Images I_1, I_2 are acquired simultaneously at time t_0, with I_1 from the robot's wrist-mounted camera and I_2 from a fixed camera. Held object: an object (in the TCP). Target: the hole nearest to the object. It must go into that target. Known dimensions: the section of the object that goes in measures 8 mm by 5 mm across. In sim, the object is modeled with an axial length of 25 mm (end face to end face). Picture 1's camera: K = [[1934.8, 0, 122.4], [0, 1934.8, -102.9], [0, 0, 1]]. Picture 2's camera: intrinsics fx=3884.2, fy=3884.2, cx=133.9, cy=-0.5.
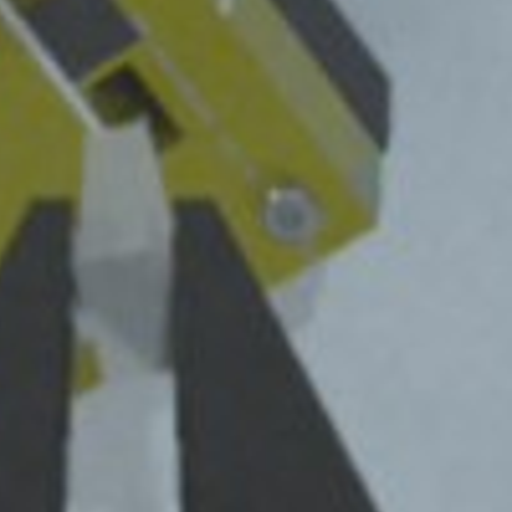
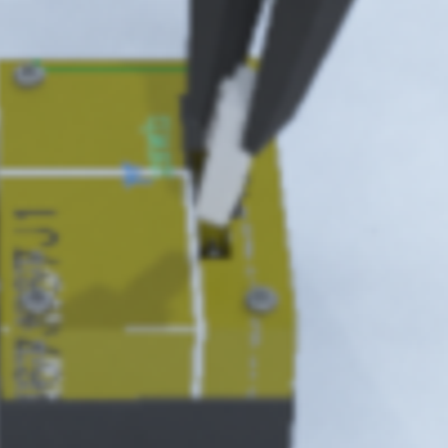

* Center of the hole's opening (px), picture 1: (132, 115)
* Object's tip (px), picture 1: (126, 170)
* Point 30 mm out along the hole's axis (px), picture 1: (74, 283)
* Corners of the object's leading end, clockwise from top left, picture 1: (85, 133), (145, 120), (167, 207), (109, 220)
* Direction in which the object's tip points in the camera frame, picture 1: [0.00, -0.27, 0.96]
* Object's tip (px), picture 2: (216, 205)
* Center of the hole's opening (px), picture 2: (213, 240)
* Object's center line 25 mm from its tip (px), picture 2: (247, 92)
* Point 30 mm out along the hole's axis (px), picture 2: (223, 97)
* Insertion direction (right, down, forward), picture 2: [-0.03, 0.77, 0.63]
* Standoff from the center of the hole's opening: 8.7 mm
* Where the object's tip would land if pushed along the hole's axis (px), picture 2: (214, 246)
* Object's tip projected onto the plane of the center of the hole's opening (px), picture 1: (141, 127)

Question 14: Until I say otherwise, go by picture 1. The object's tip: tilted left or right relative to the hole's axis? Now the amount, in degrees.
Left, 7 degrees

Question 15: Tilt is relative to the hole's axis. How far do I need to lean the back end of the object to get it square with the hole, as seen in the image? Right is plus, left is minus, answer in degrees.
-7°

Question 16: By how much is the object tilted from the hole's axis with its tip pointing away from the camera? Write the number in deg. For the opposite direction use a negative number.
+4

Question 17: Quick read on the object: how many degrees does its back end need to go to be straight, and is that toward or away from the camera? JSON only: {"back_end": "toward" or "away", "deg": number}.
{"back_end": "away", "deg": 4}

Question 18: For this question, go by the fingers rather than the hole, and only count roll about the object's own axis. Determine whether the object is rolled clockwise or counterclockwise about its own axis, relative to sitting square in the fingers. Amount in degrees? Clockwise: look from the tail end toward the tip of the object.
Counterclockwise, 14 degrees

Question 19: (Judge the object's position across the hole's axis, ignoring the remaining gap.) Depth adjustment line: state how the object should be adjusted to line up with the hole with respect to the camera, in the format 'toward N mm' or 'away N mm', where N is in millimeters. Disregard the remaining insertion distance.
toward 0.8 mm

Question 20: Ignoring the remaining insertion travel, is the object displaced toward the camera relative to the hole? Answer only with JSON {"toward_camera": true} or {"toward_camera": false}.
{"toward_camera": false}

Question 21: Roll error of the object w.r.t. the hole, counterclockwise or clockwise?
Clockwise
